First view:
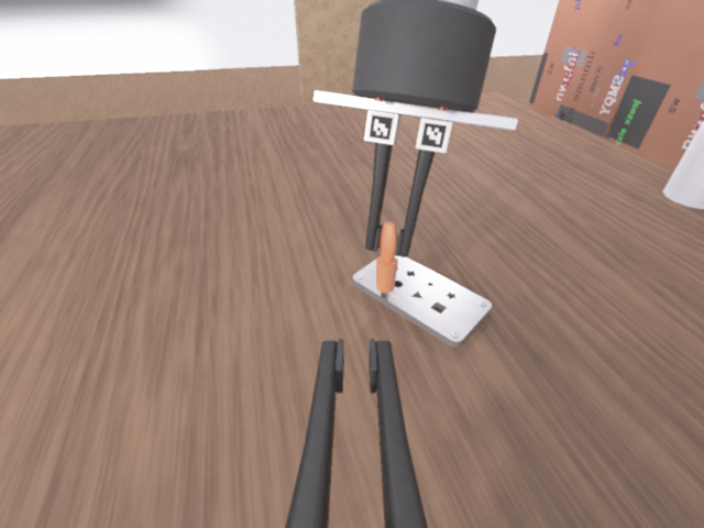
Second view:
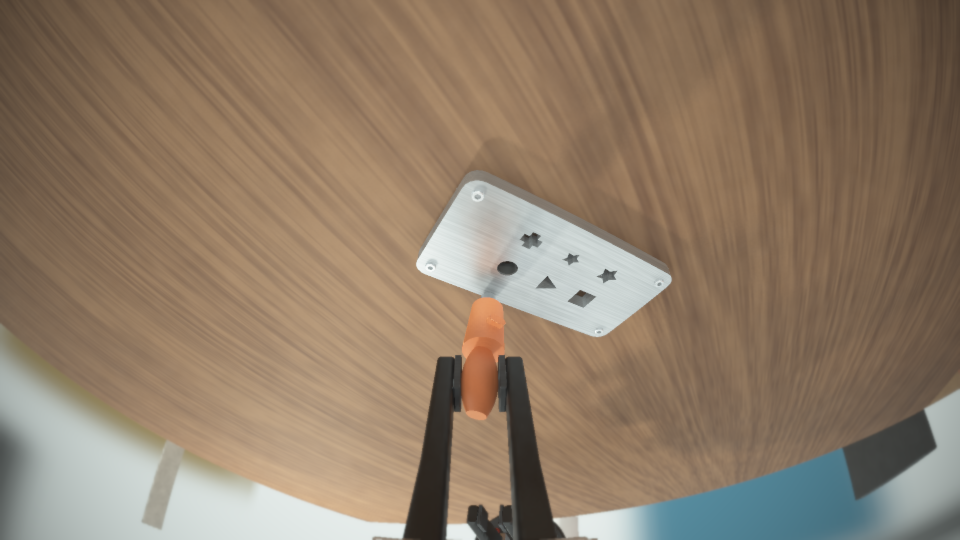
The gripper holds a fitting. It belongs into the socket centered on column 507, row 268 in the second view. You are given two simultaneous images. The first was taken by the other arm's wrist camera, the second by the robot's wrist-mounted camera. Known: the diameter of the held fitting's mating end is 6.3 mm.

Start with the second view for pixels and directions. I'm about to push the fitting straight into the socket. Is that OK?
Not yet. Swing the fitting's back end 9 degrees farther from the camera, pivoting on its tip. Shift the fitting 7.0 mm right and 16.4 mm closer to the camera. Then guide it straight in.
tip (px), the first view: (384, 295)
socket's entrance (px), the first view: (397, 283)
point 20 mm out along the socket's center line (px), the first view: (400, 262)
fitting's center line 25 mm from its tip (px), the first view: (386, 265)
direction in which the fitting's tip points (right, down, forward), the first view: [-0.02, 0.87, 0.48]
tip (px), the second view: (488, 297)
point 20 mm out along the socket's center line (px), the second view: (507, 310)
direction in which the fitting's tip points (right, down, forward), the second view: [0.08, -0.61, 0.79]
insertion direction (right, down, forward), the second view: [0.05, -0.73, 0.68]
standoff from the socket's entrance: 1.2 mm
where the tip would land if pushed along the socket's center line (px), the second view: (488, 295)
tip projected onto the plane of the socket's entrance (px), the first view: (384, 297)
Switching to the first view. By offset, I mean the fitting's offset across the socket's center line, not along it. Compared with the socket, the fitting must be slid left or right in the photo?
Right
